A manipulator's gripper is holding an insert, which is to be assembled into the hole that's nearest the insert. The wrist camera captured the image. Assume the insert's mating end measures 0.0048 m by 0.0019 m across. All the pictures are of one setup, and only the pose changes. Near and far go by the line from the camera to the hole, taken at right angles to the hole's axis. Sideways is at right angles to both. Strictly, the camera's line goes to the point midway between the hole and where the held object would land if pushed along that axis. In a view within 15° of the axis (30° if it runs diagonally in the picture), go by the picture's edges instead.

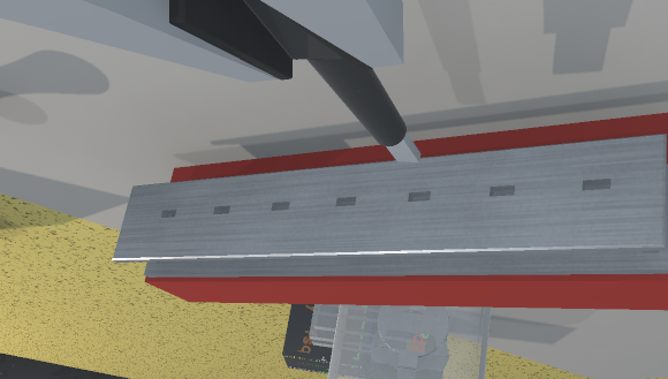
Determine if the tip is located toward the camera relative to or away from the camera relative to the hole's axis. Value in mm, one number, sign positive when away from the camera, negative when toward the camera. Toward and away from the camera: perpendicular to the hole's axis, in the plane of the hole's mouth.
3.9

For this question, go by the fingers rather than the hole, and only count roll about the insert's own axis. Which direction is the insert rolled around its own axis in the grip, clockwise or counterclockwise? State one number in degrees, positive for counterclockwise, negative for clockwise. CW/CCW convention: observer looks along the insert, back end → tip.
-7

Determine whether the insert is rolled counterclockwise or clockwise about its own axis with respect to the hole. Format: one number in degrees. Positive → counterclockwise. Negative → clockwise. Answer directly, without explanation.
-5

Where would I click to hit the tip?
(409, 157)

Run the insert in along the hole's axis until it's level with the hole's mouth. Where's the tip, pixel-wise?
(422, 173)

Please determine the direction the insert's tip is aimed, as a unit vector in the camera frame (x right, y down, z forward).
[0.37, 0.27, 0.89]

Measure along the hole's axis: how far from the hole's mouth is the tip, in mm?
7.4 mm

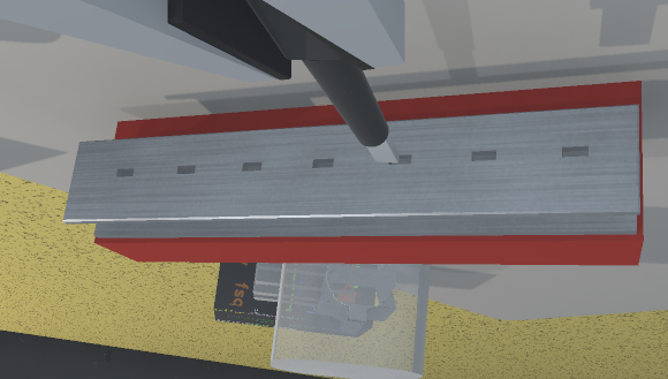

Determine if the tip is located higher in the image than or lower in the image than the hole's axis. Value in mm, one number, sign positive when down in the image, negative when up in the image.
1.8

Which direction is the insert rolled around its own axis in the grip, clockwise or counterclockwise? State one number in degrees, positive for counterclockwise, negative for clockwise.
-5

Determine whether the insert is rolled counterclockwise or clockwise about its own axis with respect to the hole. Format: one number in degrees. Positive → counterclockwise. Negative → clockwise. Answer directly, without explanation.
-5

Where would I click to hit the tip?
(387, 158)

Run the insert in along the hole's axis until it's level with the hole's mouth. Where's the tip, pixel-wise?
(394, 168)

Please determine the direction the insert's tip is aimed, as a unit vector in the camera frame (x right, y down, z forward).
[0.29, 0.27, 0.92]

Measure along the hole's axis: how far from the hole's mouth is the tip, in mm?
5.3 mm

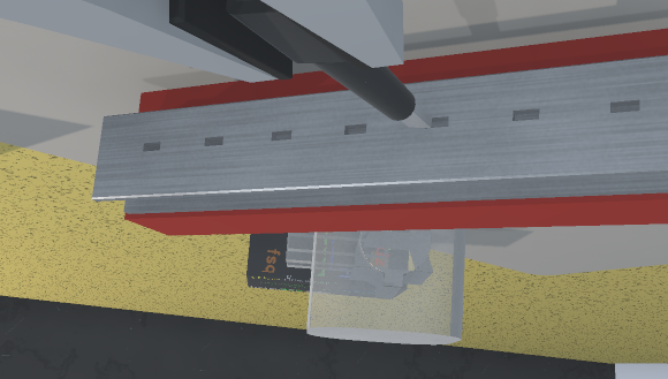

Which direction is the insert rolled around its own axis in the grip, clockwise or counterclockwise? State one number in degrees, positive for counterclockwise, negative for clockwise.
-6

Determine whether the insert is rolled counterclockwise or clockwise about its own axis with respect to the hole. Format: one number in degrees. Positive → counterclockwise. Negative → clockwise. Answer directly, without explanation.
-6

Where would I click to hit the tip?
(420, 123)

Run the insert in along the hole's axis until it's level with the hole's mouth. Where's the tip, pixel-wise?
(421, 123)

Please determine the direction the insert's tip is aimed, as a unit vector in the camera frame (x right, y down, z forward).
[0.42, 0.10, 0.90]

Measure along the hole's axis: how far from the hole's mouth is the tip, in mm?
0.3 mm

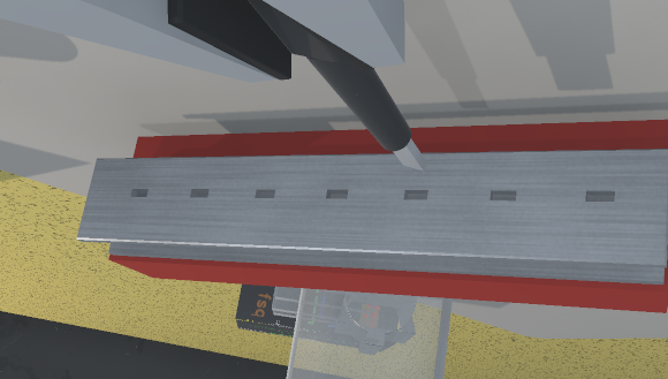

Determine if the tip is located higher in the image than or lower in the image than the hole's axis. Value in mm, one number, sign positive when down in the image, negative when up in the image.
-5.4

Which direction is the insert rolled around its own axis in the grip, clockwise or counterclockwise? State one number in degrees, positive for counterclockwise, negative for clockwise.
-20

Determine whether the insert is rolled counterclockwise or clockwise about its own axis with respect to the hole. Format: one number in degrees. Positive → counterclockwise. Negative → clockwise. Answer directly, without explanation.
-17

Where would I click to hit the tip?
(415, 164)

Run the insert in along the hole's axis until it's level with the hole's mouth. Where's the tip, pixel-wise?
(419, 170)

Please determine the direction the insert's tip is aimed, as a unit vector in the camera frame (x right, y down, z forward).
[0.40, 0.31, 0.87]

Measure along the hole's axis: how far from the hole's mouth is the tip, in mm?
3.2 mm

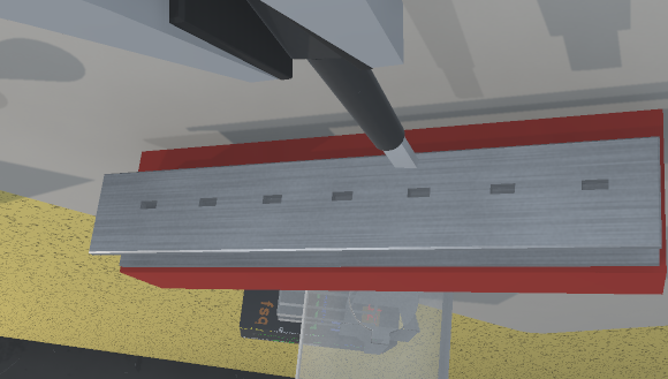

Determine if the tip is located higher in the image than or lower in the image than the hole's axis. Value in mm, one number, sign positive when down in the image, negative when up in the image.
-3.0

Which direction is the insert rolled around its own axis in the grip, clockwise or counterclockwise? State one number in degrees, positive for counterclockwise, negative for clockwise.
-6

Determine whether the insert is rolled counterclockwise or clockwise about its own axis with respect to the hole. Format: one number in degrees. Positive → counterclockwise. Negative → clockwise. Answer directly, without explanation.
-6

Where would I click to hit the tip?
(407, 163)

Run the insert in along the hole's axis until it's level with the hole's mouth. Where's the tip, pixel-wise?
(418, 179)

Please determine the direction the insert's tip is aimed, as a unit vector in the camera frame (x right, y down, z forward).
[0.36, 0.30, 0.88]

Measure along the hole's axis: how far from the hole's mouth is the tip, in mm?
8.8 mm

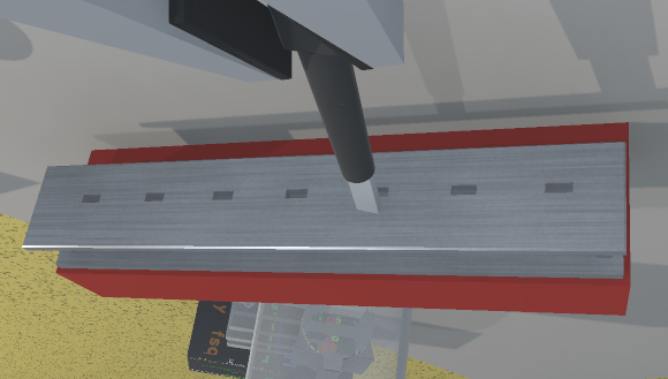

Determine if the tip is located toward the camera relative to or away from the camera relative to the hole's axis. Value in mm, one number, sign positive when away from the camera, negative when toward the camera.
-2.7

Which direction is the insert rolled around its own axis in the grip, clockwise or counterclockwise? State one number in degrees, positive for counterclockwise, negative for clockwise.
-10

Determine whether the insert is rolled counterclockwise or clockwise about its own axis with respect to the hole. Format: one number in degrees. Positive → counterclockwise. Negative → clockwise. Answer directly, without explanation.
-11

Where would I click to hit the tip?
(369, 208)

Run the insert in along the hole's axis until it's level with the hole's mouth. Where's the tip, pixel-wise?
(370, 209)

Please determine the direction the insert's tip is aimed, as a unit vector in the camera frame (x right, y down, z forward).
[0.20, 0.51, 0.83]

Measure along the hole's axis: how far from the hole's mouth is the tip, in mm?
0.4 mm
